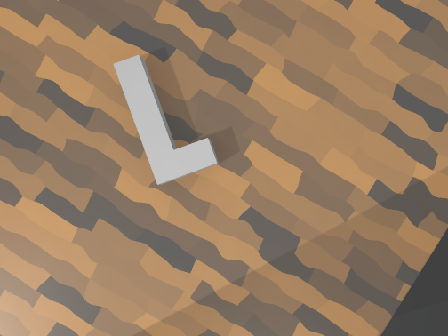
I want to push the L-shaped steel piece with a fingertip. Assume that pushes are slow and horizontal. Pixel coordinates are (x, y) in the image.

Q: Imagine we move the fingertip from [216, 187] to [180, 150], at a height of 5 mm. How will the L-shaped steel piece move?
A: It slides along with almost no turn.
